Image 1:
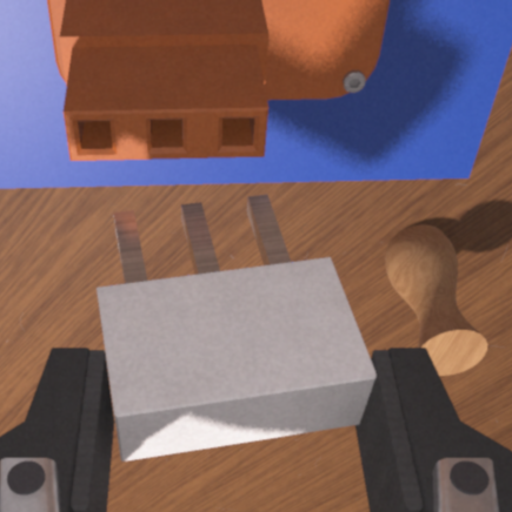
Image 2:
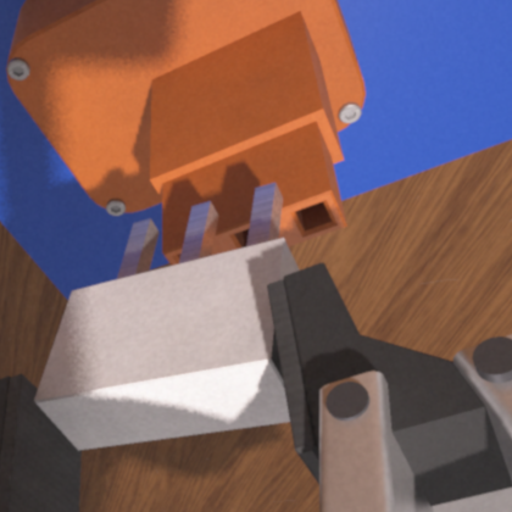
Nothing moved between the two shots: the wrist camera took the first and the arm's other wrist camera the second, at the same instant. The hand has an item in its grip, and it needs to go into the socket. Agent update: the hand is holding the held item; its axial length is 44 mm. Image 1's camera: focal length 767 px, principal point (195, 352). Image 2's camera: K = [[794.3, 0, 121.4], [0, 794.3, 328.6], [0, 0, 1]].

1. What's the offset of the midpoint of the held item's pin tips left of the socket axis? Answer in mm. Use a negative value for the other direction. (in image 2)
8.2
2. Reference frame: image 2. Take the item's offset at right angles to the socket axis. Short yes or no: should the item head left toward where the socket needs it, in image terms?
No
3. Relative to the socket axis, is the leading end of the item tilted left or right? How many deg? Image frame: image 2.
Right, 9 deg
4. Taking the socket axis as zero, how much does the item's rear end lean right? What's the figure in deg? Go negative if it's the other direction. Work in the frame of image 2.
-9
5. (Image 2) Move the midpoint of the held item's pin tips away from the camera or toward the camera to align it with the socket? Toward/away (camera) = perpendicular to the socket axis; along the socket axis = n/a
Away
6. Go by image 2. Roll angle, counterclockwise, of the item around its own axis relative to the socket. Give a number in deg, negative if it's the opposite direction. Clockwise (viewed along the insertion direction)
0
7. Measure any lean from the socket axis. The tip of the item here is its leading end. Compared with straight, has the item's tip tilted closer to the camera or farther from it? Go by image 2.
Farther from the camera.
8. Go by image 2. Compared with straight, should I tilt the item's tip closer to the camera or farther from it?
Closer to the camera.
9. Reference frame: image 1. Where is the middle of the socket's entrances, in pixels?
(167, 136)
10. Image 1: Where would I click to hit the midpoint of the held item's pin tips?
(191, 210)
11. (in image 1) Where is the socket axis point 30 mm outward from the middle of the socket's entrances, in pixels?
(169, 255)
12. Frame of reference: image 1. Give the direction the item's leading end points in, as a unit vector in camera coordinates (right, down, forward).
[-0.18, -0.79, 0.58]
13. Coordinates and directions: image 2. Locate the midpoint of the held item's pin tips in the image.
(205, 211)
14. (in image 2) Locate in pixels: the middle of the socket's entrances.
(252, 241)
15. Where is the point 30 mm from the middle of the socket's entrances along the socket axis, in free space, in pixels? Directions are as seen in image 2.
(265, 364)
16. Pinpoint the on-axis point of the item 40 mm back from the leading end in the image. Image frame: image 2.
(168, 387)
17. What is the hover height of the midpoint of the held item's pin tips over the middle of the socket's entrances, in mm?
3.2 mm
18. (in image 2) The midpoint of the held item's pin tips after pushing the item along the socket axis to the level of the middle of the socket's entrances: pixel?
(204, 199)
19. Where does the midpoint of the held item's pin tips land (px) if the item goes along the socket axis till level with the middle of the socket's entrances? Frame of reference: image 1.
(190, 199)
